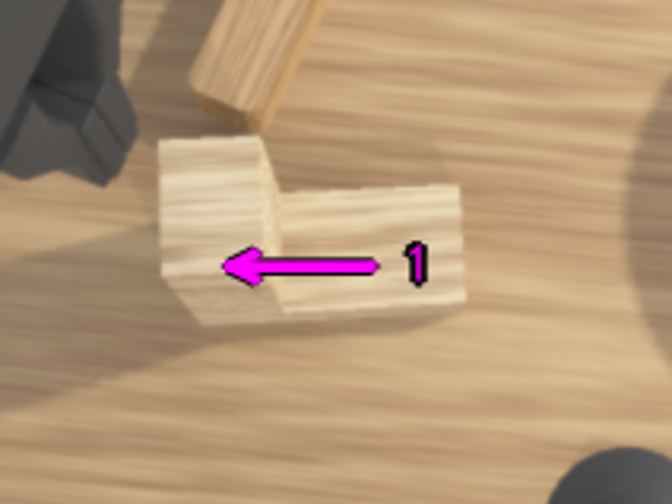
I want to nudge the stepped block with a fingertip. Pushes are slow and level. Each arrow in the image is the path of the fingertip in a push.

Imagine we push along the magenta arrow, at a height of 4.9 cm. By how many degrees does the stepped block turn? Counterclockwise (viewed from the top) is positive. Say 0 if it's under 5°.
-28

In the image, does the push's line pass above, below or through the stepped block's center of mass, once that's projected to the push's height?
Below it

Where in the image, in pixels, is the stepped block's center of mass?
(275, 243)

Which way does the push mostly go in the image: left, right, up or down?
left

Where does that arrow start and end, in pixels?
From (372, 266) to (230, 266)
